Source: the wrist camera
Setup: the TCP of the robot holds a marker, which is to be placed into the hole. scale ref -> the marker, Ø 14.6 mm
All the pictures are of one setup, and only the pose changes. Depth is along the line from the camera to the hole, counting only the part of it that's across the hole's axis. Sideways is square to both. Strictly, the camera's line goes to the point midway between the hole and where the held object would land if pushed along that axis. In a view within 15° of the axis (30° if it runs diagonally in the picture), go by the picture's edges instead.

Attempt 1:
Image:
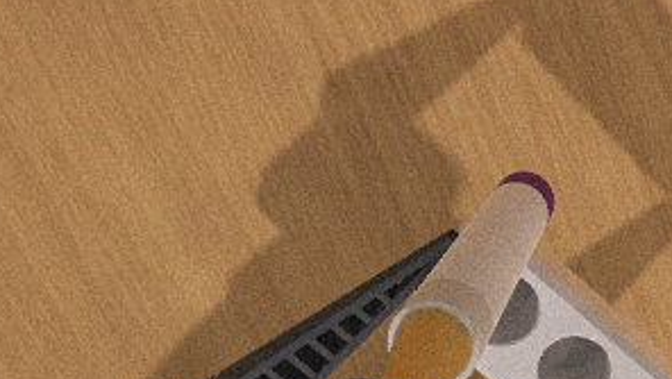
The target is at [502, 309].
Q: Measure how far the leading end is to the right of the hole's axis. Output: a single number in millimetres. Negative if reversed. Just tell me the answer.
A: 9
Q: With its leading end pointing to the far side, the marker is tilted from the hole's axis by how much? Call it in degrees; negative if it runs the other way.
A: 3
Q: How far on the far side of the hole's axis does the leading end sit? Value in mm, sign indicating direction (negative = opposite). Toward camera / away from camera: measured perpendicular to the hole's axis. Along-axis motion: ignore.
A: -28
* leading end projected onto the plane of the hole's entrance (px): [524, 196]

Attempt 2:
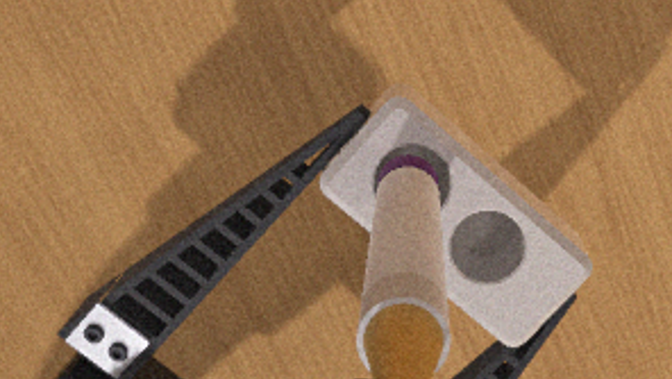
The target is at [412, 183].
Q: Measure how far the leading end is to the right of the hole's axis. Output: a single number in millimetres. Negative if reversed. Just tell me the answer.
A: -1
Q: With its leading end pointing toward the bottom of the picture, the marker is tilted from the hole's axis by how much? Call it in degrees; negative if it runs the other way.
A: 0
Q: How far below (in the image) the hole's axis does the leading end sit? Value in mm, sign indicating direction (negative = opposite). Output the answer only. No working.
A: -1
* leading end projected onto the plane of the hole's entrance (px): [408, 180]

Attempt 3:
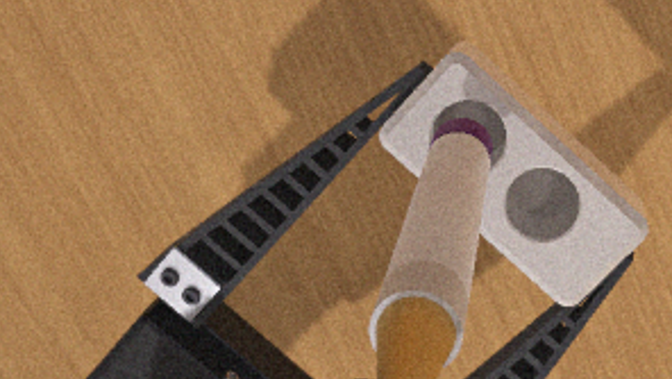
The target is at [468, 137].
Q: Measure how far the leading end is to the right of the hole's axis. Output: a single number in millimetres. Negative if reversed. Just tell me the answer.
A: -1
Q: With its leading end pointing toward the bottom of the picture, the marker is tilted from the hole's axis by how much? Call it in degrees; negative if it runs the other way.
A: -5
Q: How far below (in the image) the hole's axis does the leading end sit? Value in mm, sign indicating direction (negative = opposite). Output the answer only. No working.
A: 0
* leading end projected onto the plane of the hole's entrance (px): [466, 136]

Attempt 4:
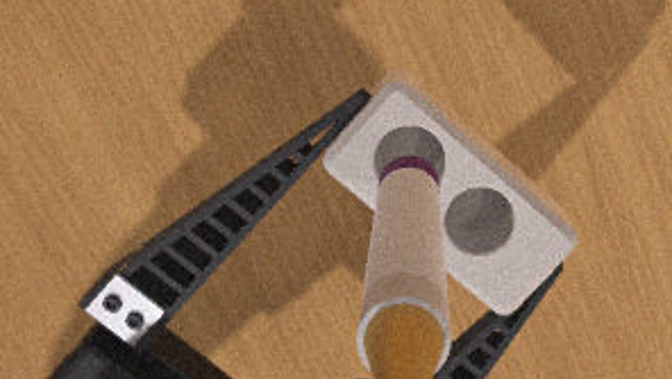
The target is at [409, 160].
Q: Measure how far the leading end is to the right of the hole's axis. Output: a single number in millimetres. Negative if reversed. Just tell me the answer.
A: 0
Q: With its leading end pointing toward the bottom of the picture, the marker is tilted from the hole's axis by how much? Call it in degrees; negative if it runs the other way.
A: 0
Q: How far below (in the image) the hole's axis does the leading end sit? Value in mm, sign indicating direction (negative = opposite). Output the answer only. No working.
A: 0
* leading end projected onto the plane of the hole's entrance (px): [409, 160]

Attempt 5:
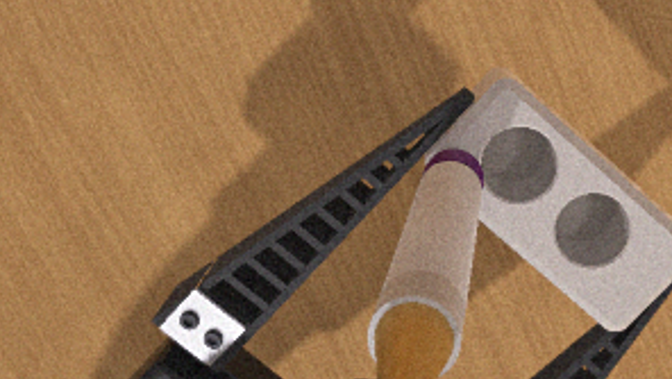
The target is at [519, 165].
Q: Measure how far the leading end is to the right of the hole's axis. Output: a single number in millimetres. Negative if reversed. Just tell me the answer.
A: -16
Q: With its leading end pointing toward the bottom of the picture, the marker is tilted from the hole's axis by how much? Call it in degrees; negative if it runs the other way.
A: -2
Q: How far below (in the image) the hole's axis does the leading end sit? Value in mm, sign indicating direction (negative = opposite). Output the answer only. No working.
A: 2
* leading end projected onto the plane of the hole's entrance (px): [453, 174]

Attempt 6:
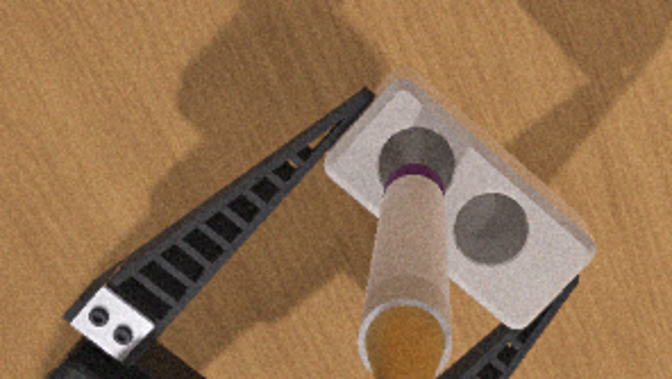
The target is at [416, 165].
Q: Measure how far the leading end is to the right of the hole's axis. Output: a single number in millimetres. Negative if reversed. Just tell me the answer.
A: -1
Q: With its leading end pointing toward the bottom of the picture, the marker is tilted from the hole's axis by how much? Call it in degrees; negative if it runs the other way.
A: 1
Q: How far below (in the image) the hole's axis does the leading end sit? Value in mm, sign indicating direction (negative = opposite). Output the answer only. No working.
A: 5
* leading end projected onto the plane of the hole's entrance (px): [414, 186]

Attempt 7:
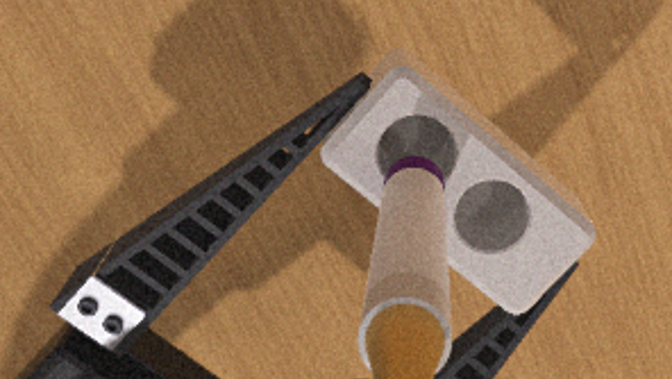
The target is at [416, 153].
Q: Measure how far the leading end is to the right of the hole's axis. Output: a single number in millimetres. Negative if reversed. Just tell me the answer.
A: -2
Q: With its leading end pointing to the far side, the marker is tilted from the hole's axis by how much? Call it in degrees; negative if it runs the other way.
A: 4
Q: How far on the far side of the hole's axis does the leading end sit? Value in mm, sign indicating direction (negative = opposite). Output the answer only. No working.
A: 7
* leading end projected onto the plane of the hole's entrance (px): [414, 183]

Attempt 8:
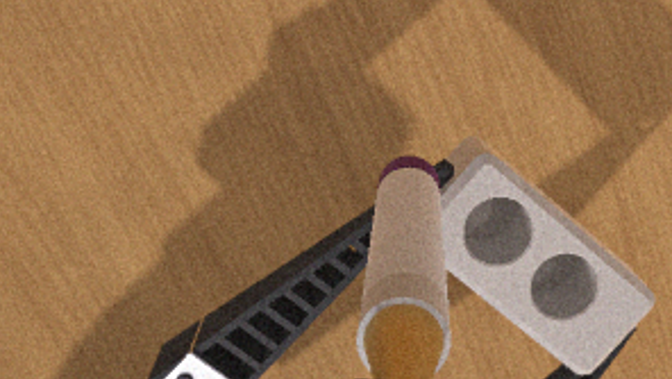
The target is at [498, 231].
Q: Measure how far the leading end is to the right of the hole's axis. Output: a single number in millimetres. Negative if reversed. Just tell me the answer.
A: -14
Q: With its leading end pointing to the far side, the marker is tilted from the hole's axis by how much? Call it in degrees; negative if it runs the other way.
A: 4
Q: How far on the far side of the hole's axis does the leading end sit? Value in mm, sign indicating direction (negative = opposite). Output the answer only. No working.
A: -29
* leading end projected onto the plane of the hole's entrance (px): [401, 165]
